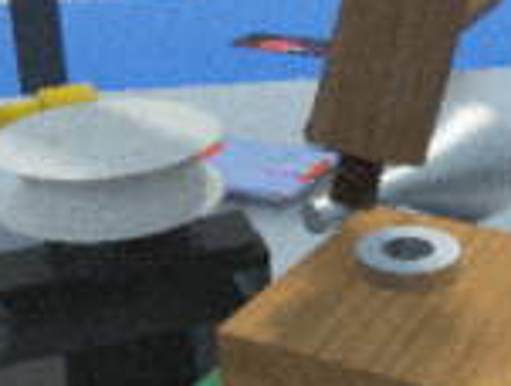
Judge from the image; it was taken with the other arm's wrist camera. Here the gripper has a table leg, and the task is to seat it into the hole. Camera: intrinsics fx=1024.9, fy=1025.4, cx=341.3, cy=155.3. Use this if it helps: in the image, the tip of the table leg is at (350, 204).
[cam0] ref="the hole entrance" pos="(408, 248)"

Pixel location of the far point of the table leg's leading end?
(349, 199)
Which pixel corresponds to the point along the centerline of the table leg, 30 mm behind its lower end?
(391, 52)
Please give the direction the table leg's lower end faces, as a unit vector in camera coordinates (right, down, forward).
[-0.25, 0.95, 0.17]
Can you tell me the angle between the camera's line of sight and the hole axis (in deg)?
64°
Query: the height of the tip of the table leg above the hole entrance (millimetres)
13.4 mm
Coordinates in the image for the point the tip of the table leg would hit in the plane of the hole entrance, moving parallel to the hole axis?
(351, 266)
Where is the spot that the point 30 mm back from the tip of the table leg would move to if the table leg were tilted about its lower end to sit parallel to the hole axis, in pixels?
(347, 52)
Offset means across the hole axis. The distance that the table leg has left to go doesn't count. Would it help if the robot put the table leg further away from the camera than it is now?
Yes
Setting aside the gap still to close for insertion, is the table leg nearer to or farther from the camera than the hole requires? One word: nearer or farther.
nearer
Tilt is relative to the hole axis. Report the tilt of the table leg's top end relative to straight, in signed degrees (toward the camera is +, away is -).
-12°
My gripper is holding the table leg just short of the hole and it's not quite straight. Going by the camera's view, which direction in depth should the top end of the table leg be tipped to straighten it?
Toward the camera
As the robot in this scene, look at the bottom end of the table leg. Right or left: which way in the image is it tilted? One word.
left
